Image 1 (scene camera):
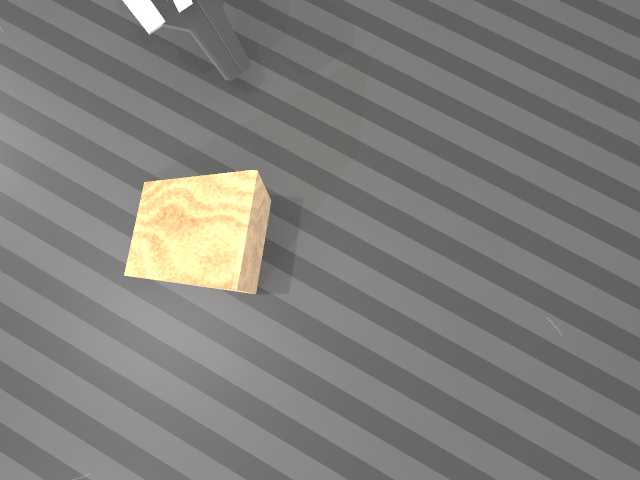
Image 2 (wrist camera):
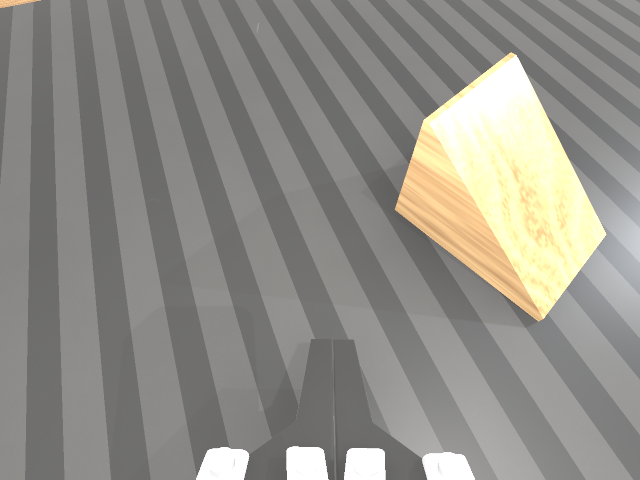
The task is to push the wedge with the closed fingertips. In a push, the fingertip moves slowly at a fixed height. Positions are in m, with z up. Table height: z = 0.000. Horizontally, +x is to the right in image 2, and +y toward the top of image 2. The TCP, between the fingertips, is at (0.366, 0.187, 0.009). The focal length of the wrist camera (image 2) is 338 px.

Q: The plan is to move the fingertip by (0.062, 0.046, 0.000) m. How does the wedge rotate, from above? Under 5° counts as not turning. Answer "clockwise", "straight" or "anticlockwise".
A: anticlockwise

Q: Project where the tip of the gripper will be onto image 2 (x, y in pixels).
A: (505, 223)

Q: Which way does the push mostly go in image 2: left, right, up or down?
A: right

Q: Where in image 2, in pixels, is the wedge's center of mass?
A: (491, 185)
